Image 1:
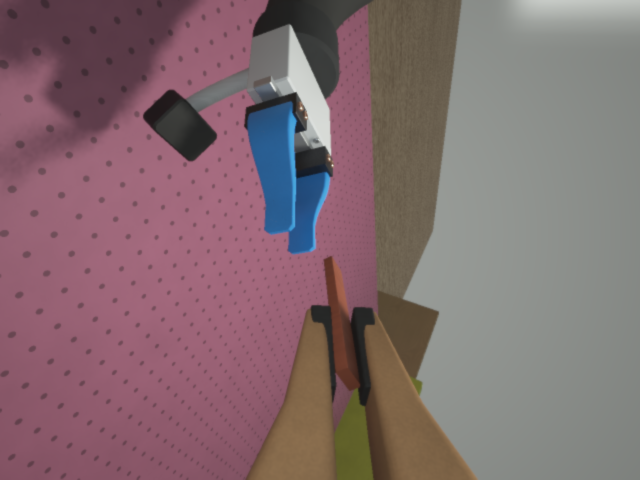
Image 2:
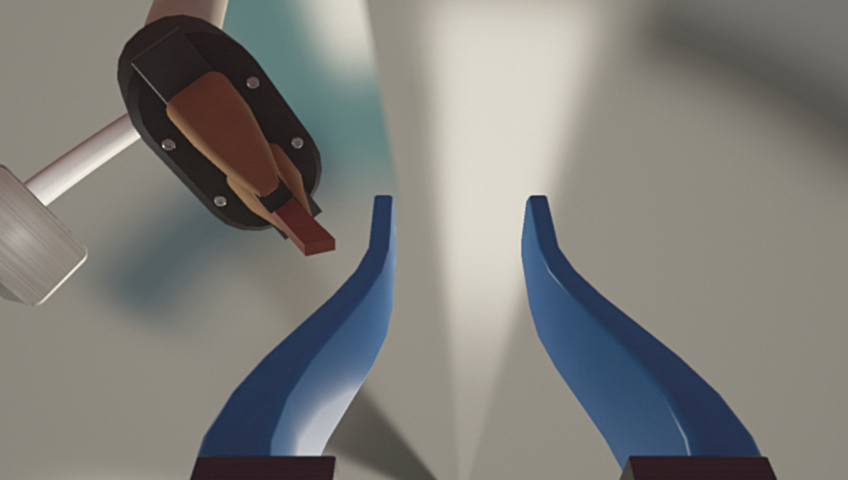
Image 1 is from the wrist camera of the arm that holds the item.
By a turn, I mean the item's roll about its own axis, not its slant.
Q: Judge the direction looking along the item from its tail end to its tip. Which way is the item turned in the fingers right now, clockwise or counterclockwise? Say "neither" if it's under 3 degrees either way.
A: Counterclockwise

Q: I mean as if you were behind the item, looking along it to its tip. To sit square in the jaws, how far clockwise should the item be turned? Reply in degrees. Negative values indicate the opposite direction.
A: +32

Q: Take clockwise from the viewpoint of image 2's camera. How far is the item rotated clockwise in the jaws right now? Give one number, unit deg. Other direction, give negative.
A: +32

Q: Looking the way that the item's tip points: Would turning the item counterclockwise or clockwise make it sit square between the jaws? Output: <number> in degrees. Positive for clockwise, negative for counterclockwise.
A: +32
